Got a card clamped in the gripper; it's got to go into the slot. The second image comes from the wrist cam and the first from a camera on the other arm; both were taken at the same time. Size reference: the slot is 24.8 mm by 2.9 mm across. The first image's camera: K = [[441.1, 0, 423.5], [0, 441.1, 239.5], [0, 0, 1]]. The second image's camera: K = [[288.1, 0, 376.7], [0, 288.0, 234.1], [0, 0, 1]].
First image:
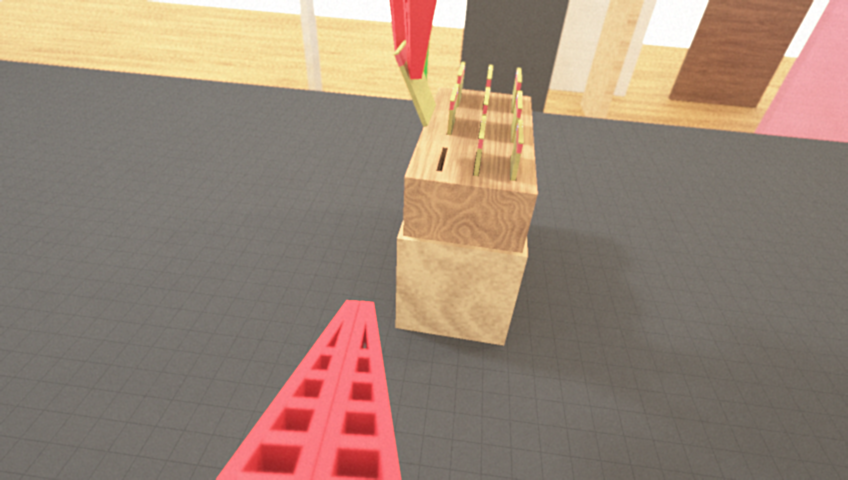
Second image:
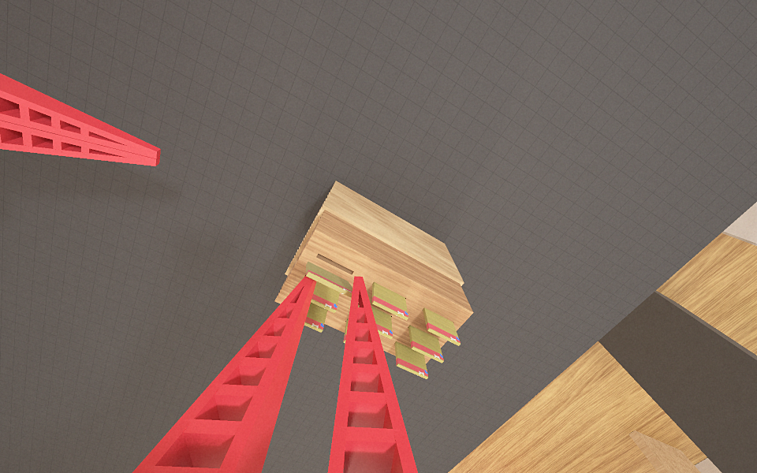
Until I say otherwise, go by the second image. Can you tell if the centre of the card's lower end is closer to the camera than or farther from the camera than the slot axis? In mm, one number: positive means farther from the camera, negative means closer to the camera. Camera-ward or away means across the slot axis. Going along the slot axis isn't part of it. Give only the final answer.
-7.8

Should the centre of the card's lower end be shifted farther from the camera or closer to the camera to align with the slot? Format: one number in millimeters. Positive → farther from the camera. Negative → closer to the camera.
7.8

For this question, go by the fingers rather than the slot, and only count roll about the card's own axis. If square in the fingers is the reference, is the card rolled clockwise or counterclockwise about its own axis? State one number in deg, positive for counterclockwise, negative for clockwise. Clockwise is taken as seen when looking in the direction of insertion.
-24.5

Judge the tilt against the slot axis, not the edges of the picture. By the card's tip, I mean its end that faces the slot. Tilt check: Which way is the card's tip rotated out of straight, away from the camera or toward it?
The tip is rotated 24.4° away from the camera.

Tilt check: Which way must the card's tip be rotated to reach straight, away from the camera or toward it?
The tip must be rotated 24.4° toward the camera.

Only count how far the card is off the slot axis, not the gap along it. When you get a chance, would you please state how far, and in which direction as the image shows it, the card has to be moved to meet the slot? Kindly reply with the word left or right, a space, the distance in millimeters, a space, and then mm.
right 3.0 mm

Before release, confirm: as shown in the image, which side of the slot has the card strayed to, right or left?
Left

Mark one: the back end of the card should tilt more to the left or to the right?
left

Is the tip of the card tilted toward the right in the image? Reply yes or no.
no
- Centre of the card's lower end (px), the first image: [430, 115]
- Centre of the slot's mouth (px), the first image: [442, 158]
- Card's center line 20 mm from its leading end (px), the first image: [413, 73]
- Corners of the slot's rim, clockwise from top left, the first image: [442, 147], [448, 147], [442, 171], [435, 171]
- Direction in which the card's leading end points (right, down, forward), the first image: [0.37, 0.77, 0.52]
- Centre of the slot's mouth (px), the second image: [335, 264]
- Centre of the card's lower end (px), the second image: [327, 273]
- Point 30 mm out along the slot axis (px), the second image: [327, 293]
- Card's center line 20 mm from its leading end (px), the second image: [330, 280]
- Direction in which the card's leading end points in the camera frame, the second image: [-0.24, -0.05, 0.97]
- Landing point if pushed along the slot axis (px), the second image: [333, 252]
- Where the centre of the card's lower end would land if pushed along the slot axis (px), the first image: [427, 161]

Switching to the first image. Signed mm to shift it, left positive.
-7.2 mm

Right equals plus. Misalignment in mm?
-7.2 mm
